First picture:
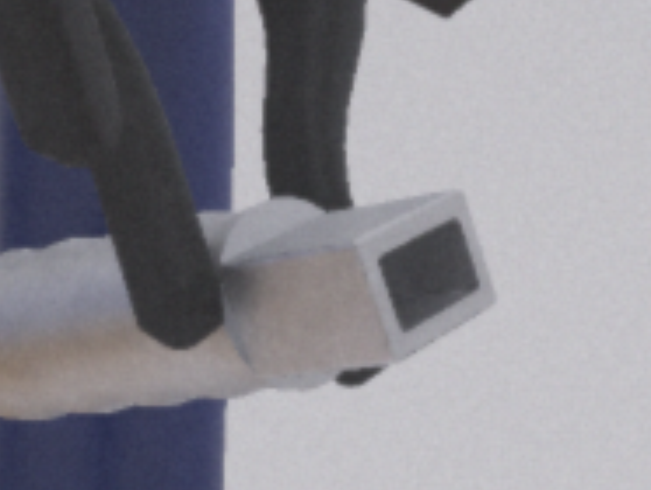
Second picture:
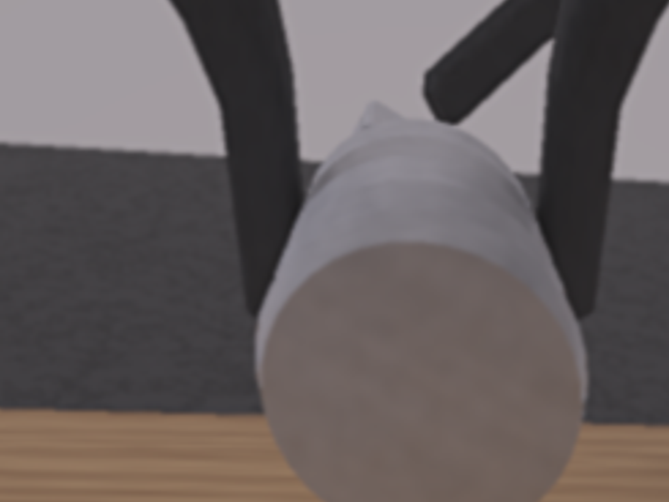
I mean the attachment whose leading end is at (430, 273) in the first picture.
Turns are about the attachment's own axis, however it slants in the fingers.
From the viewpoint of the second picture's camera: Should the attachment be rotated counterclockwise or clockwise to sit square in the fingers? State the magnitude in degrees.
counterclockwise, 30°
